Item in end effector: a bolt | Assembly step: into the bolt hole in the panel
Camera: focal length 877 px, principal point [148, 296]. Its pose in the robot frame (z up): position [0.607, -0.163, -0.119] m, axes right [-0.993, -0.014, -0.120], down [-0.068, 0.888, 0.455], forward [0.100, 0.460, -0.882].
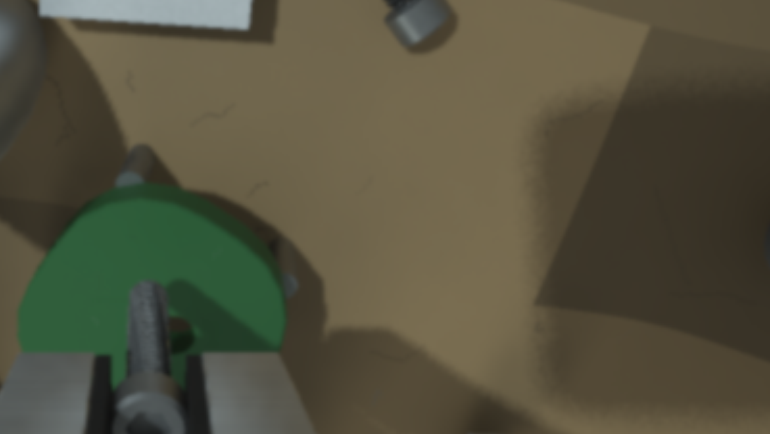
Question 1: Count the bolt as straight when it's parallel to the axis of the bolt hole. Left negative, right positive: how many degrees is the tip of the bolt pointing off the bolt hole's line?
-5.9°

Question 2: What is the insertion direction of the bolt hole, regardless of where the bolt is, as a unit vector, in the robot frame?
[0.00, 0.00, -1.00]

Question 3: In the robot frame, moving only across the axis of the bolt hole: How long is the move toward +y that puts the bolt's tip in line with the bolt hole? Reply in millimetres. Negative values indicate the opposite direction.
12.9

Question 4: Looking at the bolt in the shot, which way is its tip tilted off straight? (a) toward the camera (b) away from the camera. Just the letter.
b

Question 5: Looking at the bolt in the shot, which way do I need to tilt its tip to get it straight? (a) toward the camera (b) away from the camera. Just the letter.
a

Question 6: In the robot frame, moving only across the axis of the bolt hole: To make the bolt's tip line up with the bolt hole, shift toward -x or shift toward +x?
-x

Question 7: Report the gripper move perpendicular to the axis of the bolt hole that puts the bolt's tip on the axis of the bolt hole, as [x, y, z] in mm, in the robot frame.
[-3.1, 12.9, 0.0]

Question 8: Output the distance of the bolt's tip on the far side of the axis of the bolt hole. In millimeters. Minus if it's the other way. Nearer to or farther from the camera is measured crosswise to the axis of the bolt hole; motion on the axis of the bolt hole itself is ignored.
-12.2

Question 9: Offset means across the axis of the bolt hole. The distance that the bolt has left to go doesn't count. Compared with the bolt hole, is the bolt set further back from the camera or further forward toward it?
Further forward
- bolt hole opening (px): [172, 335]
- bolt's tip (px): [148, 296]
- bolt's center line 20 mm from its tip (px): [148, 354]
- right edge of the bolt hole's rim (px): [194, 340]
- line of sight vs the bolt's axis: 22.5 degrees
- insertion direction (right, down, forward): [0.12, -0.46, 0.88]
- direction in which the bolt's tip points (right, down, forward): [0.00, -0.38, 0.92]
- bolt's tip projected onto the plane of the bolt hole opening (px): [156, 266]
